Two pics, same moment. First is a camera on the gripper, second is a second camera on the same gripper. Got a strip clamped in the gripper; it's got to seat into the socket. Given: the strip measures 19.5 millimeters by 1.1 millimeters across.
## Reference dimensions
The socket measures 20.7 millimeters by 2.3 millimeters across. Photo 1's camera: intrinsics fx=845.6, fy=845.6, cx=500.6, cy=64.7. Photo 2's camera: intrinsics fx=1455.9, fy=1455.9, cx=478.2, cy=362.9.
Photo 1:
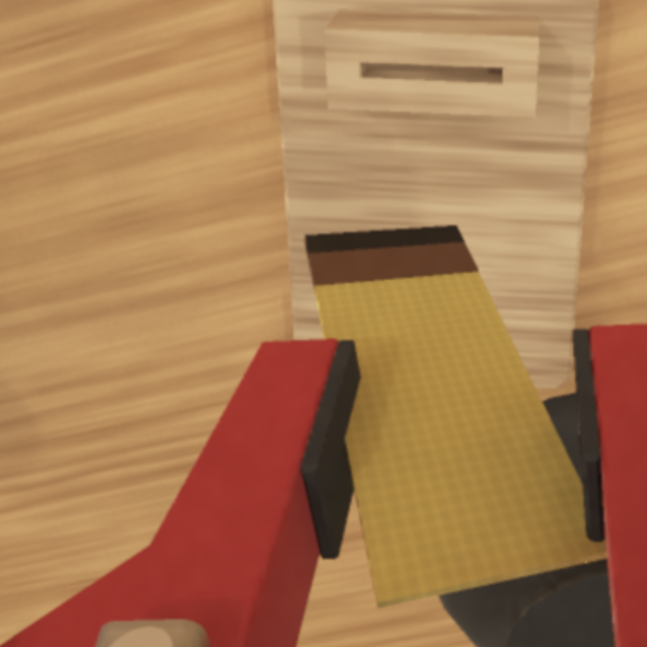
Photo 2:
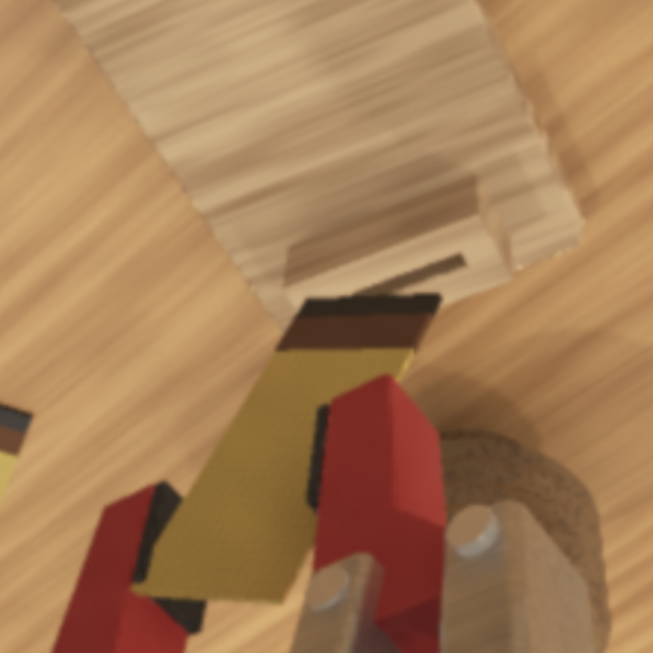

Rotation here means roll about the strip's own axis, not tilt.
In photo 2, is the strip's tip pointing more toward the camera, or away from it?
away
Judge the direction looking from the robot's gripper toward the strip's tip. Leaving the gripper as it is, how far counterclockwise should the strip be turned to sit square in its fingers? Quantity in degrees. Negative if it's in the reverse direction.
13
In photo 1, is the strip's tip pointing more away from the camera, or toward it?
away
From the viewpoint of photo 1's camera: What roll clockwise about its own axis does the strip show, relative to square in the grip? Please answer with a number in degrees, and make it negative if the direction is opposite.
13
